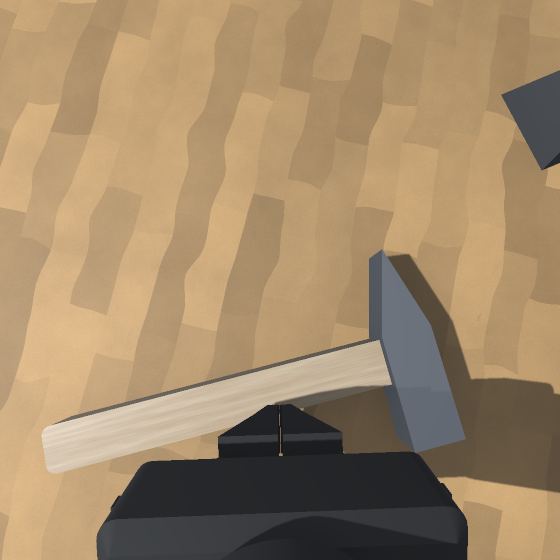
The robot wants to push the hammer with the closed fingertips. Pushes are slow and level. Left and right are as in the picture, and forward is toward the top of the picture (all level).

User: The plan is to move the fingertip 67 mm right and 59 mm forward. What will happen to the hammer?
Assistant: It slides, and turns clockwise by about 30° (seen from above).

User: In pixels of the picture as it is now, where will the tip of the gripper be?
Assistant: [419, 291]
